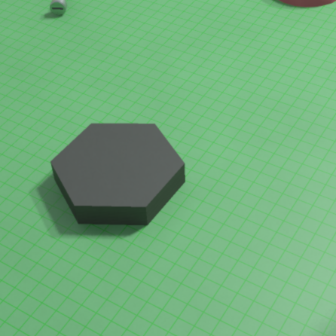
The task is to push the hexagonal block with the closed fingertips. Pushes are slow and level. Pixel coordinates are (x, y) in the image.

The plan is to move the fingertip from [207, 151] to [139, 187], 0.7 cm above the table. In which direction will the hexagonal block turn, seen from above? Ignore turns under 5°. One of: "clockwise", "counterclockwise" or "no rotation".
clockwise
